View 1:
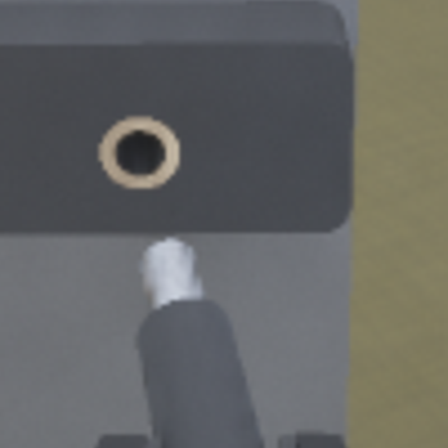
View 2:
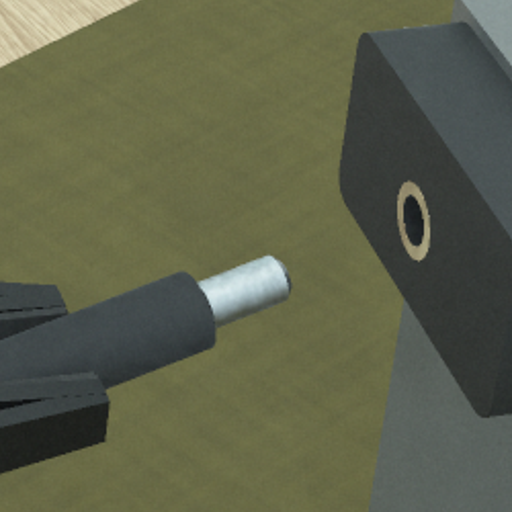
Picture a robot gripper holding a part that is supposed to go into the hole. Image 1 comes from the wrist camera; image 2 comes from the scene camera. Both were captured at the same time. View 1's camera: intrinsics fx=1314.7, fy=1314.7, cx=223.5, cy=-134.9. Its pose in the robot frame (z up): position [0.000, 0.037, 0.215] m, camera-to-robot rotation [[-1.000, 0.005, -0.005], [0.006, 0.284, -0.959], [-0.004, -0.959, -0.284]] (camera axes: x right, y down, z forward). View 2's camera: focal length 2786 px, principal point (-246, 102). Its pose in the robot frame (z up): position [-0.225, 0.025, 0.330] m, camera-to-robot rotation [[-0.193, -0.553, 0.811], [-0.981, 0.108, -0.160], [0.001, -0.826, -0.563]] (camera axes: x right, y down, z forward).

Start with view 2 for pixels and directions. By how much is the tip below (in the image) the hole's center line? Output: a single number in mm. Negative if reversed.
4.3
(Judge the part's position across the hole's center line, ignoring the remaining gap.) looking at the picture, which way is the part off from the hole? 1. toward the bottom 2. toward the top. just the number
1
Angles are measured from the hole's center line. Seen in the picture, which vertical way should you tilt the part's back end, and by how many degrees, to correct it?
Up, 13.3°
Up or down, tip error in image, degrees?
Up 13.3°
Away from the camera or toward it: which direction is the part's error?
Toward the camera.
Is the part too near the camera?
Yes
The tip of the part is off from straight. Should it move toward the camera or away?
toward
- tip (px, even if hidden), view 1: (167, 256)
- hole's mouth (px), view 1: (140, 153)
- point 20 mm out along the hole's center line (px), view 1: (129, 252)
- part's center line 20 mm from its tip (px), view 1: (200, 408)
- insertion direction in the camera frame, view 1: [-0.01, -0.28, 0.96]
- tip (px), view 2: (282, 275)
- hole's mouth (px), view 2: (413, 221)
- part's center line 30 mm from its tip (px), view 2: (41, 369)
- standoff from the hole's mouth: 16.6 mm
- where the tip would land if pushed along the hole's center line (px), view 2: (422, 258)
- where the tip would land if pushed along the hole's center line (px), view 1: (172, 173)
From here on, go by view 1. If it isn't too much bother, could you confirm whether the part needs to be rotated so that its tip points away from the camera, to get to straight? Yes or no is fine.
Yes
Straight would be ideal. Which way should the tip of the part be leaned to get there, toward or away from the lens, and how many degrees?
Away from the lens, 7.5°
